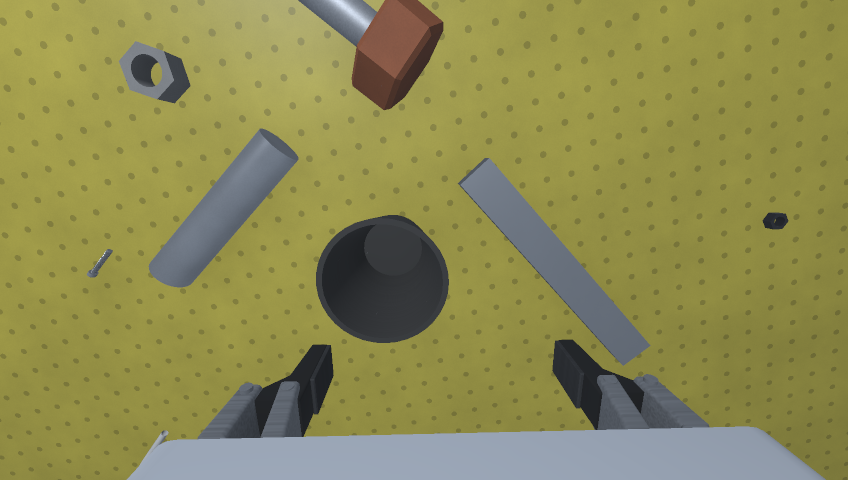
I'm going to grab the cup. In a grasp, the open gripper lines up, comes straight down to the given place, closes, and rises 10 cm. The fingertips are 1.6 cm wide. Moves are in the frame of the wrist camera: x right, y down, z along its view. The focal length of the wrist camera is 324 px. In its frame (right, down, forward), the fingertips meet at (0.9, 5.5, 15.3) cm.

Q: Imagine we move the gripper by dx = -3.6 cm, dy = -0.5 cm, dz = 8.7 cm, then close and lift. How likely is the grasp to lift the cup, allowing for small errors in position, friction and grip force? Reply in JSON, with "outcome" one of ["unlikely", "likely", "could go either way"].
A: {"outcome": "could go either way"}

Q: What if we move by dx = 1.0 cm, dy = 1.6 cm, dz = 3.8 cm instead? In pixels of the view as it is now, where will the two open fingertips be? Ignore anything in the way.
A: (368, 363) and (544, 359)

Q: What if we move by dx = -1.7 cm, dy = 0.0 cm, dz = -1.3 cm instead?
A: (285, 371) and (526, 366)

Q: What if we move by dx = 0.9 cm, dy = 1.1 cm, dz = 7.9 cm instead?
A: (376, 334) and (522, 331)

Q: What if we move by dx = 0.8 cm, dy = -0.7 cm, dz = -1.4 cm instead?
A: (343, 354) and (584, 349)
